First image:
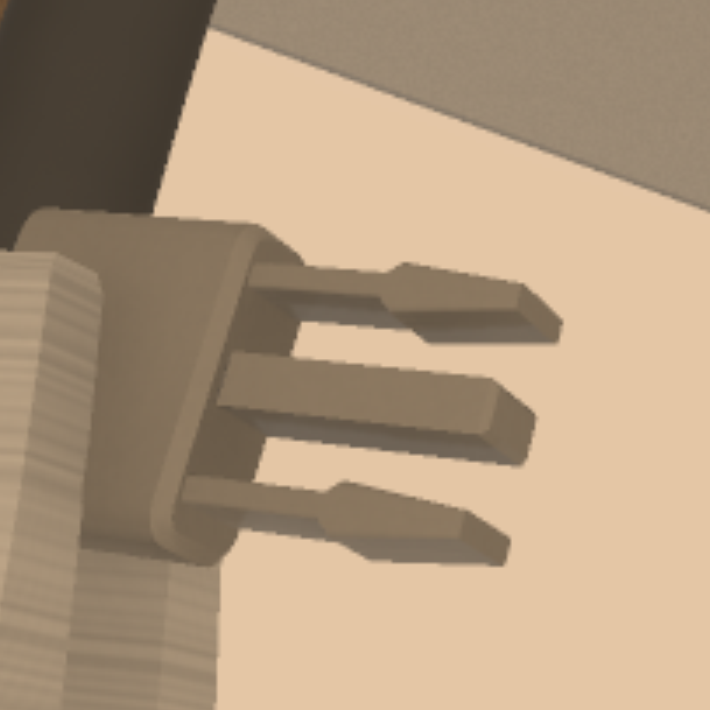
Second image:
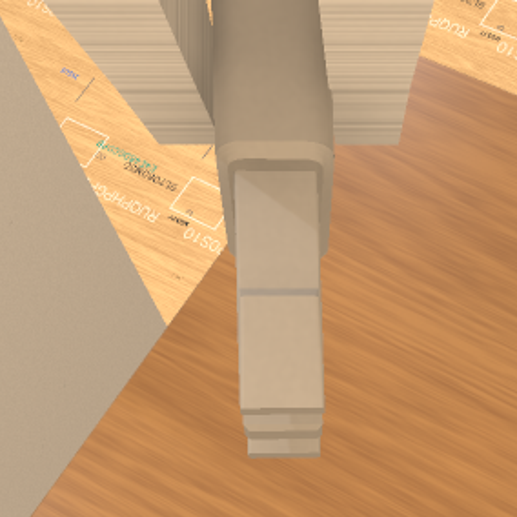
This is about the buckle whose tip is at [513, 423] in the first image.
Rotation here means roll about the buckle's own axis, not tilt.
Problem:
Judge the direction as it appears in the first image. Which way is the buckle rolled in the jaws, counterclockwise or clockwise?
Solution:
clockwise

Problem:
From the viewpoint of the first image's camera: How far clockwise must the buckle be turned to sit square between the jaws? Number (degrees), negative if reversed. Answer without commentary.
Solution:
-4.5

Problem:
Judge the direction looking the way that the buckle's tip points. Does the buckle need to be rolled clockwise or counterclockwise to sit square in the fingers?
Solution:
clockwise

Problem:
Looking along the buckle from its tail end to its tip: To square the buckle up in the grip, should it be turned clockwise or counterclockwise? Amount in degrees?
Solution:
clockwise, 4.5°
